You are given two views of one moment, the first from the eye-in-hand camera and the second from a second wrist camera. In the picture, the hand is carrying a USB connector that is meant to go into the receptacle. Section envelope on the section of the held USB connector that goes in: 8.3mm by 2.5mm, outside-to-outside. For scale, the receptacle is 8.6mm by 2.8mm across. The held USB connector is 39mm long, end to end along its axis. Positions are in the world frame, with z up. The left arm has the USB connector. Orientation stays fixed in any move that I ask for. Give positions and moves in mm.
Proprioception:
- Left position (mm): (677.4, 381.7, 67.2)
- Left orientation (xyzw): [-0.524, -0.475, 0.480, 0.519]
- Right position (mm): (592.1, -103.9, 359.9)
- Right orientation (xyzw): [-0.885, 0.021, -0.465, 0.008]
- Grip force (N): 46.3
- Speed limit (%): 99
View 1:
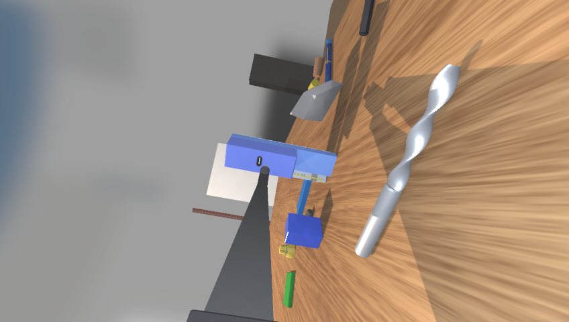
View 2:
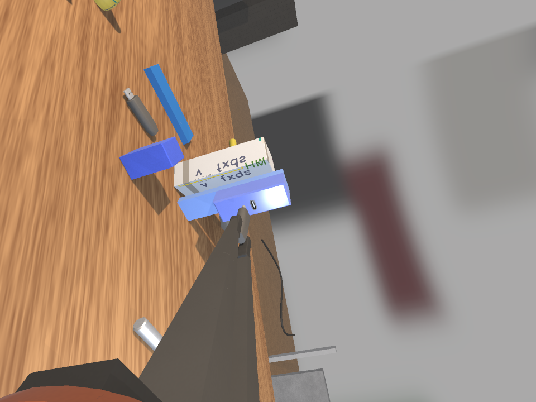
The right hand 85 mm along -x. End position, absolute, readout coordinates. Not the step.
(507.1, -103.9, 359.9)
